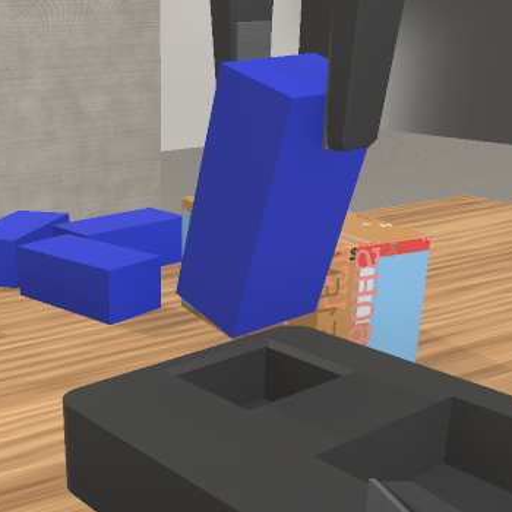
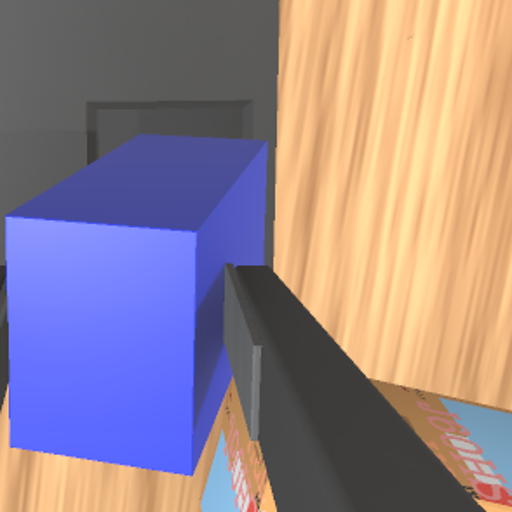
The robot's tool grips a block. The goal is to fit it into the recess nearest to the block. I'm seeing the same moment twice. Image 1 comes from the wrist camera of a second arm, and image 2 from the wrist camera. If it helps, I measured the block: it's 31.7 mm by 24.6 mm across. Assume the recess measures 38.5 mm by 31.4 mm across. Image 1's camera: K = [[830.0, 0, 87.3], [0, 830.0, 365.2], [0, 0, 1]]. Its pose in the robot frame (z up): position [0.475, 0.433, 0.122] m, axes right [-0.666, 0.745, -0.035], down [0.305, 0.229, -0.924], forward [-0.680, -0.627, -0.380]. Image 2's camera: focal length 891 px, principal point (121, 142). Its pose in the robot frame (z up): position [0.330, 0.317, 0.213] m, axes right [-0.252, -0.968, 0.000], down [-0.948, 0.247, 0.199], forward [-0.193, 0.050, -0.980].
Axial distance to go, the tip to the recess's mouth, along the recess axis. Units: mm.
19.7 mm
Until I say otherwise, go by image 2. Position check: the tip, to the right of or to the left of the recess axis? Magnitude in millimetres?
5.2 mm right
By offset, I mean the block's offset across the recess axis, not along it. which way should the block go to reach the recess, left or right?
left
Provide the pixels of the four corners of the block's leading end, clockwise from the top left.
(140, 133), (267, 140), (262, 301), (139, 288)
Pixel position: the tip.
(201, 217)
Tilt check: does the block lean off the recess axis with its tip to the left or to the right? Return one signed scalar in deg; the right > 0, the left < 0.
16
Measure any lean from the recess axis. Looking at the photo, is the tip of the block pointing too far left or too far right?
It's pointing too far right.
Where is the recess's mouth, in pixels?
(169, 197)
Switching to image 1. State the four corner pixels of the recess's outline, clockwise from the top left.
(172, 370), (266, 340), (346, 370), (248, 406)
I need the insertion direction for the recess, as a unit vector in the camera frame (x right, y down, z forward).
[0.04, 0.92, 0.38]
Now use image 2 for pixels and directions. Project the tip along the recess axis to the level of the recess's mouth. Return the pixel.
(193, 191)
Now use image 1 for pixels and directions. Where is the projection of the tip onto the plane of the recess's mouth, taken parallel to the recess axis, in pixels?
(242, 366)
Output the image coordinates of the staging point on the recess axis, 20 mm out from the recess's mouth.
(261, 304)
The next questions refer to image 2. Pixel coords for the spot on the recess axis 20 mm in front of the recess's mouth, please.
(175, 224)
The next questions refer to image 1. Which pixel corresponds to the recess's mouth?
(258, 370)
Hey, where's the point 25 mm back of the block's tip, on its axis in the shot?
(265, 223)
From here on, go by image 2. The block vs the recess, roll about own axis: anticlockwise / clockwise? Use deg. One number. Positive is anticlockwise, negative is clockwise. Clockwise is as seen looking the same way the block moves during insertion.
-1
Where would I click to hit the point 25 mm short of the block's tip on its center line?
(171, 254)
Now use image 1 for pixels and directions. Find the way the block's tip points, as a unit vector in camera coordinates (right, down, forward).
[-0.10, 0.80, 0.60]
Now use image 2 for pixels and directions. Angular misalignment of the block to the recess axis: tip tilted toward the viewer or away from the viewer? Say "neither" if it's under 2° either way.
Away
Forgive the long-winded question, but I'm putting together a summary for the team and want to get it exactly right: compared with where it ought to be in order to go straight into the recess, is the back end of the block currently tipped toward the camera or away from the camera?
Toward
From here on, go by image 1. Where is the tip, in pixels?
(245, 302)
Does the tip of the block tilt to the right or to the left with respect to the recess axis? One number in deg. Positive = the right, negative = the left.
-11
